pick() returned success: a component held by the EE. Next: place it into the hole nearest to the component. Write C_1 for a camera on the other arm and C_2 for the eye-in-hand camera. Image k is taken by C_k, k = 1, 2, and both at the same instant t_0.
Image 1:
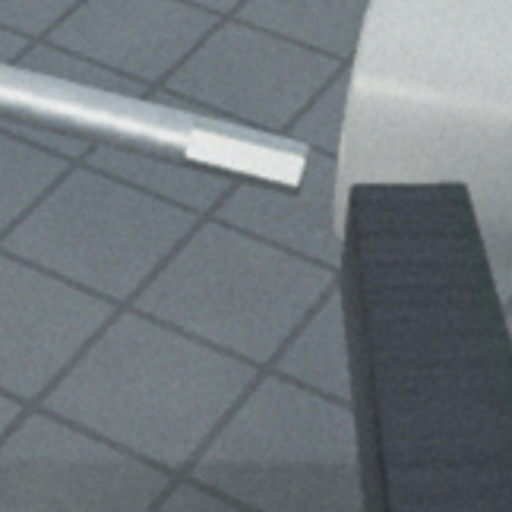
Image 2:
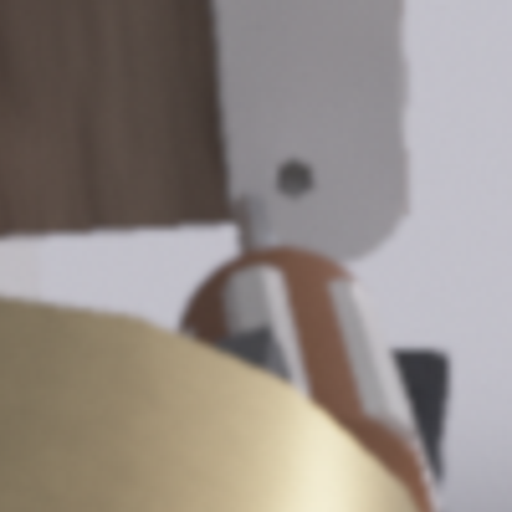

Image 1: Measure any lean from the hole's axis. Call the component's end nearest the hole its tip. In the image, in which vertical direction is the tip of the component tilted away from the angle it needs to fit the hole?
Down
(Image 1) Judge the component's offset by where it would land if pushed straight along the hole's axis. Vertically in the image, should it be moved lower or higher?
Higher
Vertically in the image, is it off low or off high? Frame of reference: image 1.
Low
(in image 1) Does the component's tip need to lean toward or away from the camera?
It needs to lean toward the camera.
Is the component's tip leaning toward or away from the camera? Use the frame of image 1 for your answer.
It's leaning away from the camera.
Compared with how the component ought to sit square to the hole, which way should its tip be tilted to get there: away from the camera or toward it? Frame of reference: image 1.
Toward it
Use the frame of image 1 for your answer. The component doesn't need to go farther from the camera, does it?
No, it doesn't.
